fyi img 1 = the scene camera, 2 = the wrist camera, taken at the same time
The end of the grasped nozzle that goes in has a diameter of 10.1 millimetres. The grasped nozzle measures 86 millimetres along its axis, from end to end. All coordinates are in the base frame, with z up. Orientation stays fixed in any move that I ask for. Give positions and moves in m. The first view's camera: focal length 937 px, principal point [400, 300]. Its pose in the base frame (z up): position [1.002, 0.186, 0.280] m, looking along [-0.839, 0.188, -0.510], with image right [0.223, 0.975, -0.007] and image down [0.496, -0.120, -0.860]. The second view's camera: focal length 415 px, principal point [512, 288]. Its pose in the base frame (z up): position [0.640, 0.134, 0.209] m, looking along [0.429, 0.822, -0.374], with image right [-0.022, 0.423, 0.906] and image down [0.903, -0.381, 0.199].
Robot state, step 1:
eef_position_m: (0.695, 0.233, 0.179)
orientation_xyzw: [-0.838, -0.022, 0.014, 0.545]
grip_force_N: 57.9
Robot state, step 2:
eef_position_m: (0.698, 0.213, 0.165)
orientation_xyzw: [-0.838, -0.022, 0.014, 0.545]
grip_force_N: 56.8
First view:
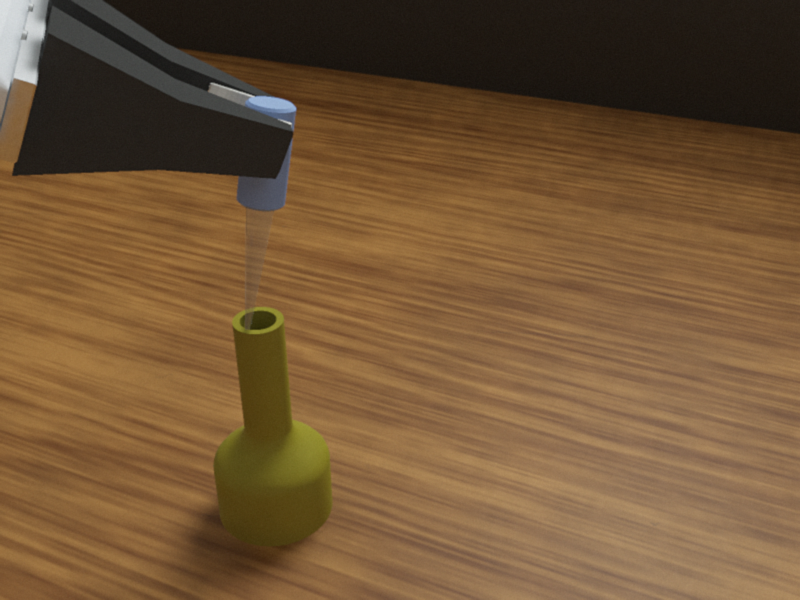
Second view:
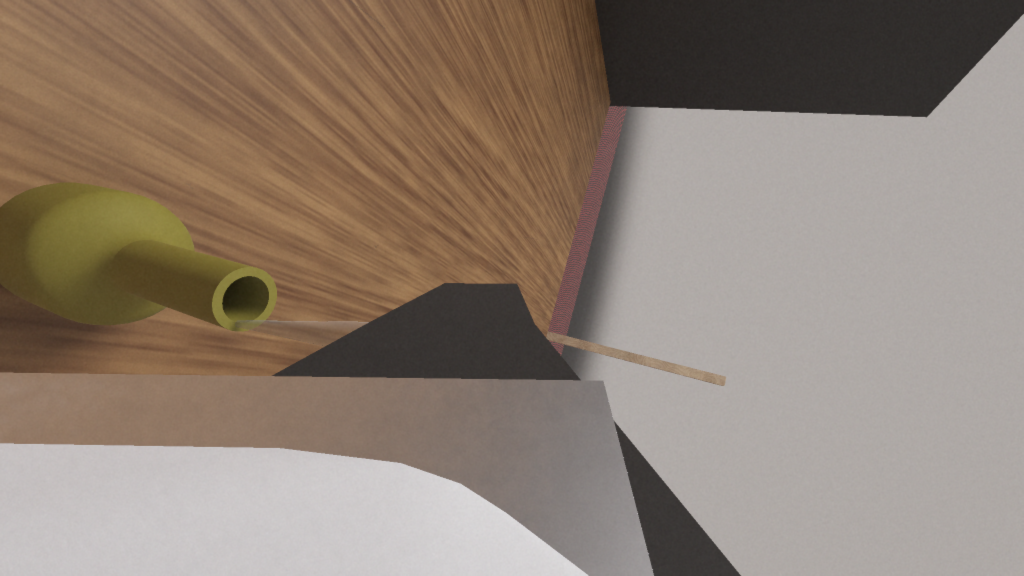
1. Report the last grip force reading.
56.8 N
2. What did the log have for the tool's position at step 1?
(0.695, 0.233, 0.179)
